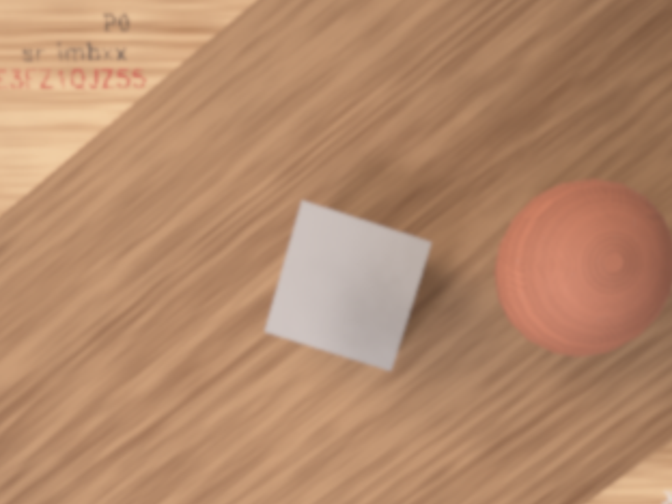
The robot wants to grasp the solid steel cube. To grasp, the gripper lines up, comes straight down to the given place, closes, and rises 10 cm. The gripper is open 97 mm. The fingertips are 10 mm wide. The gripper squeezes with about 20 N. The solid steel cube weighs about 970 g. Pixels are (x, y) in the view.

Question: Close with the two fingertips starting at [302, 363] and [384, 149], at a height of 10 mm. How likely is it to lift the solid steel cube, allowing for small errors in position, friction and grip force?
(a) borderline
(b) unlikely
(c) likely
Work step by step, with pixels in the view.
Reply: Way in: clear.
The fingers overlap it by 40 mm from their tips.
Width at the pads: 49 mm
Once gripped, the pads press on it head-on.
Weight: about 970 g
Center of mass: [349, 290], 9 mm horizontally from the middle of where it's gripped
The pads can hold that.
Answer: c
